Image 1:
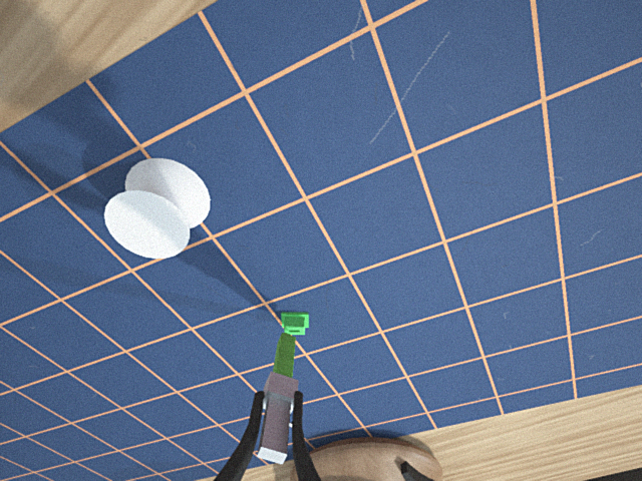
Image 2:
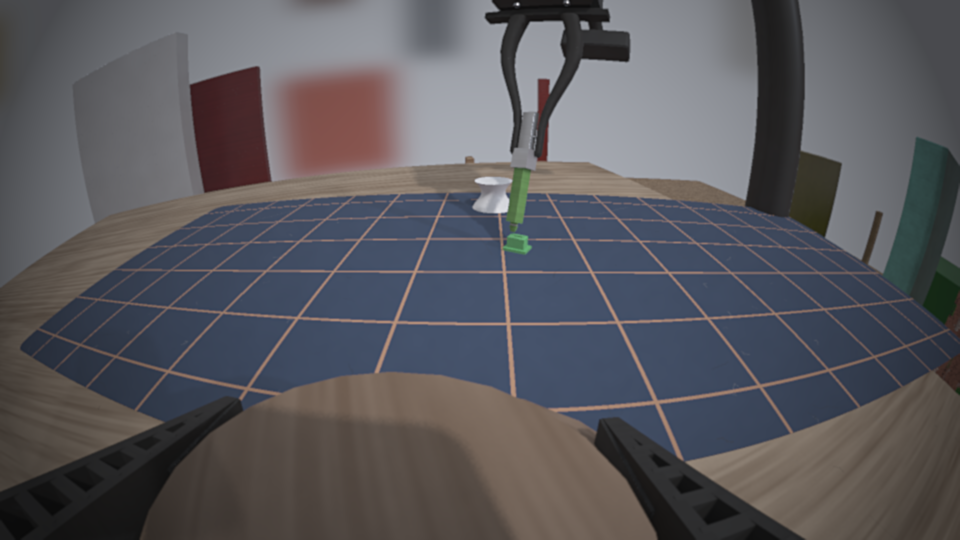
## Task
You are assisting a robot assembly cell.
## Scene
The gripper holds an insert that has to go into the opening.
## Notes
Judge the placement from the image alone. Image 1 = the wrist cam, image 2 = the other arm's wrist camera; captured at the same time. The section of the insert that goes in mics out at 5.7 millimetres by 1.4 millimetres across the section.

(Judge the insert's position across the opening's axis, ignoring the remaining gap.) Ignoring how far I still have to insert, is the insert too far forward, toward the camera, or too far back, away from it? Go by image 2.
It's too far back.
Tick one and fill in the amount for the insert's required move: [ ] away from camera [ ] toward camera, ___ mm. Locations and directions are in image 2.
Toward camera, 2 mm
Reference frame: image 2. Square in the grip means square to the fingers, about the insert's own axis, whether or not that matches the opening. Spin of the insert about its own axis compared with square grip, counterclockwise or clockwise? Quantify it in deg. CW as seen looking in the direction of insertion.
Unclear from this view: somewhere between 33° clockwise and 1° clockwise. A closer look or another angle would help.
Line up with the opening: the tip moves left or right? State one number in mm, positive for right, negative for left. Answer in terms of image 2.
3
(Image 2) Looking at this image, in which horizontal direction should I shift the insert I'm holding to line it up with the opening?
To the right.
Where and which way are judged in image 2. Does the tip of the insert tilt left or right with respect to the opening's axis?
left
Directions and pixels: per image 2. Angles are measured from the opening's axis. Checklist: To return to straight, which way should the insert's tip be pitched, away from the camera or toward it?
The tip should be pitched 17° away from the camera.
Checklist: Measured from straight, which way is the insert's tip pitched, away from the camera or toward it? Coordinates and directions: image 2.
The tip is pitched 17° toward the camera.
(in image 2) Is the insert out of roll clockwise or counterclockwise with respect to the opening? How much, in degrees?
Unclear from this view: somewhere between 41° clockwise and 10° clockwise. I'd look again from closer, or from another side.
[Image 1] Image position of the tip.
(287, 333)
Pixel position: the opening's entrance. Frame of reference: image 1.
(294, 331)
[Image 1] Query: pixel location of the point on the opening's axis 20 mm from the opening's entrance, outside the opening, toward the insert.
(291, 362)
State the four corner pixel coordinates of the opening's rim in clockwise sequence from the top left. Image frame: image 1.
(288, 330), (299, 330), (299, 332), (288, 332)
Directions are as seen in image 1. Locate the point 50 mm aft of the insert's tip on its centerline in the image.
(278, 400)
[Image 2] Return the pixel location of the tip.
(512, 231)
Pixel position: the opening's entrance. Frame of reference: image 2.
(517, 236)
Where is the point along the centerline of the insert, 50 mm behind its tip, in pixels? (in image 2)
(525, 152)
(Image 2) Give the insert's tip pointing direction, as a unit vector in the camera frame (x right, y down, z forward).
[-0.15, 0.97, 0.17]
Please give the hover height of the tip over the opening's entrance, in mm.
2 mm
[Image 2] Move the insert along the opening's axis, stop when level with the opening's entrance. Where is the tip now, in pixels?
(512, 235)
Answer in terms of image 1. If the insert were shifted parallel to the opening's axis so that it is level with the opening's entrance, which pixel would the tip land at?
(287, 330)
